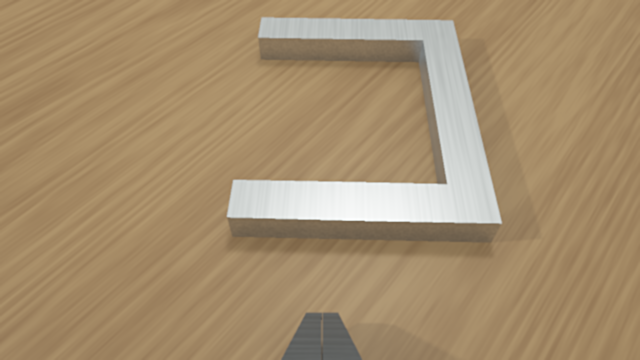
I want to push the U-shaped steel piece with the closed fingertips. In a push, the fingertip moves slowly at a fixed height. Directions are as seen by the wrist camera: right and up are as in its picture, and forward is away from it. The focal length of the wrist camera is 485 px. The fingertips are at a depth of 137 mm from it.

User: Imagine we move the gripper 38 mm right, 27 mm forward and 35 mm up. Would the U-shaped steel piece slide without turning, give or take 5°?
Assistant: No

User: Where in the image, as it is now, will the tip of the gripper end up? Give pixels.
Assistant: [433, 200]

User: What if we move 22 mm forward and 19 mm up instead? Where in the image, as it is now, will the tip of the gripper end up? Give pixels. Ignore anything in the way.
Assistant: [321, 248]
